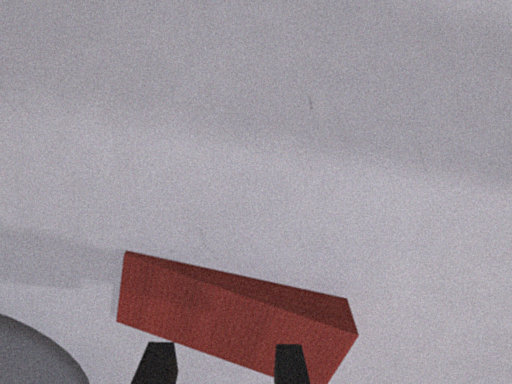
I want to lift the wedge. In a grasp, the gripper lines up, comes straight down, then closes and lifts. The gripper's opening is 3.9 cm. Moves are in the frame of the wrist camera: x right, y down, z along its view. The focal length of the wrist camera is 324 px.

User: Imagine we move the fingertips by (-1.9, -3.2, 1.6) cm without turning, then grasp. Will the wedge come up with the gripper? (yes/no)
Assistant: no
